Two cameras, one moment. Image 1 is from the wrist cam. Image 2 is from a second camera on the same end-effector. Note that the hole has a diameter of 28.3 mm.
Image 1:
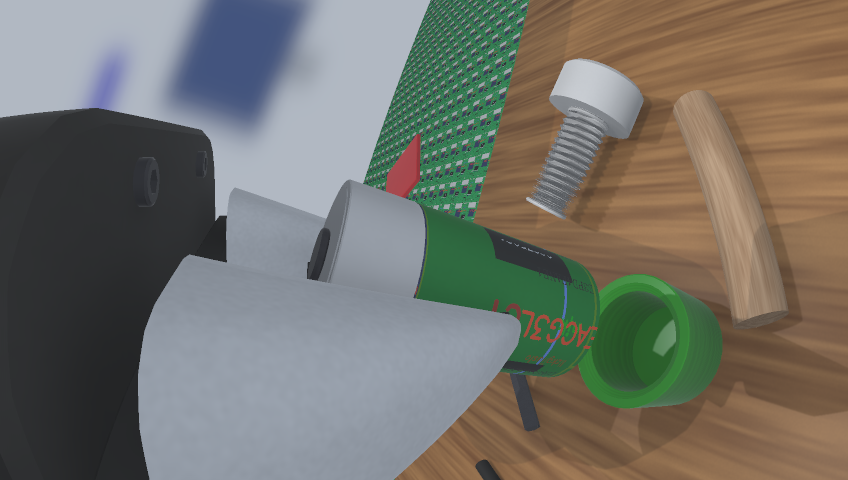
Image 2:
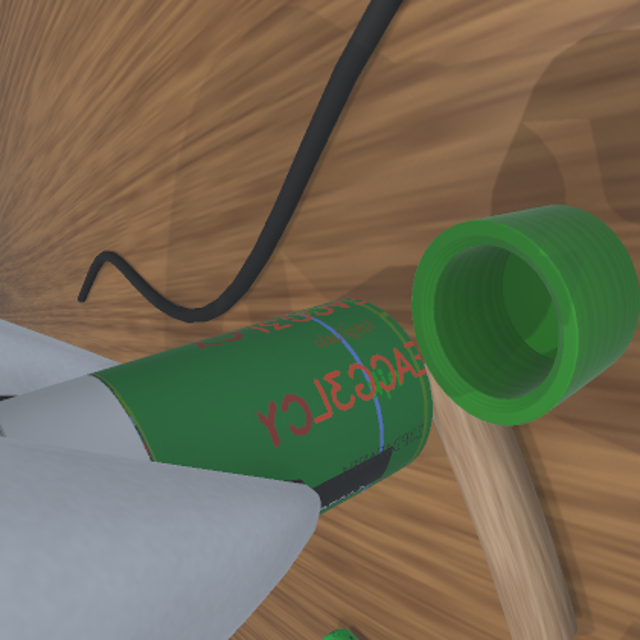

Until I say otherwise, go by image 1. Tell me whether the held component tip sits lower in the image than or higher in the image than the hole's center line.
Higher
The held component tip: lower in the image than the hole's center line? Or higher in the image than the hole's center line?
Higher
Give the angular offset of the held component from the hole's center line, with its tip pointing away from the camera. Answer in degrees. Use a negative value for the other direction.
-3
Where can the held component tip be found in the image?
(554, 317)
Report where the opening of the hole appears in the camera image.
(627, 340)
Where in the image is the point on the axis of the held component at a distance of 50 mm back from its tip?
(322, 256)
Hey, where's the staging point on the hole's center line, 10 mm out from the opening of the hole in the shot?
(608, 335)
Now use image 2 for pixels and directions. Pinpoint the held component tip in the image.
(363, 386)
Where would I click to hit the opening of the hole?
(486, 326)
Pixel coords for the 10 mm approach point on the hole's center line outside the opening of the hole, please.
(452, 340)
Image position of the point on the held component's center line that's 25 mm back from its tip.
(218, 447)
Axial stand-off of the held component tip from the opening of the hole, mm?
31.7 mm
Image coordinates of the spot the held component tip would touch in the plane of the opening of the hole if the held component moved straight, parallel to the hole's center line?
(488, 333)
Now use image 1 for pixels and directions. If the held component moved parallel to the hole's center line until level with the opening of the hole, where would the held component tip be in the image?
(628, 335)
